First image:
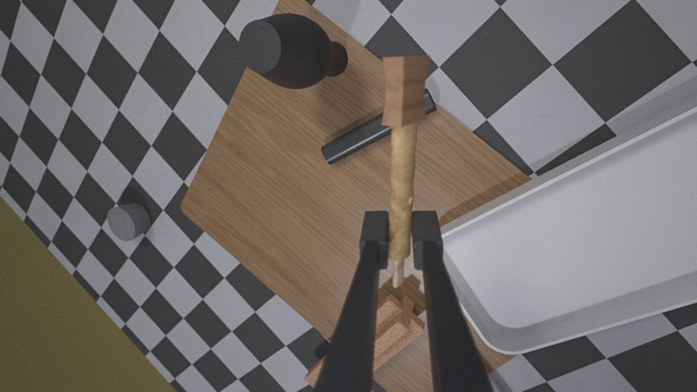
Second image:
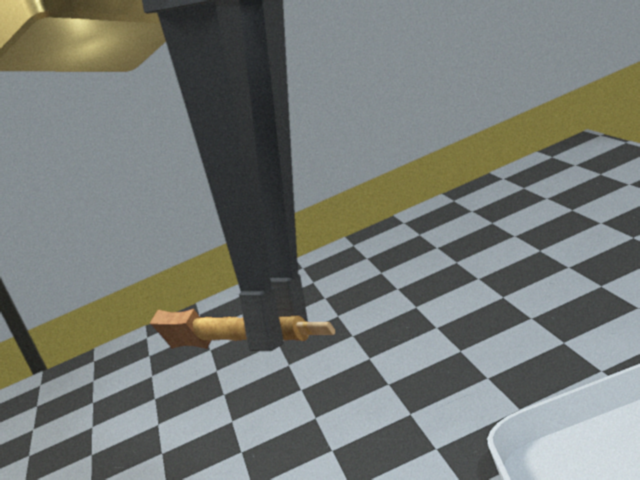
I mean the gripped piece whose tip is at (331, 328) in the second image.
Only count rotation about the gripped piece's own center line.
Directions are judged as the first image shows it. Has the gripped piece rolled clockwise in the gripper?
Yes

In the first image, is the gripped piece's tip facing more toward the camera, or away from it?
Away

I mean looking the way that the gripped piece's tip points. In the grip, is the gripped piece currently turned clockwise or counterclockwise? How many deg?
Clockwise, 32°

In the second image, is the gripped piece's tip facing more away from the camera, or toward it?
Toward

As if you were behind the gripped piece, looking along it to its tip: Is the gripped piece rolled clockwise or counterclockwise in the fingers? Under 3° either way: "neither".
Clockwise

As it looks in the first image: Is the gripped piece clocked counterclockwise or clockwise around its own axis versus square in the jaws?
Clockwise
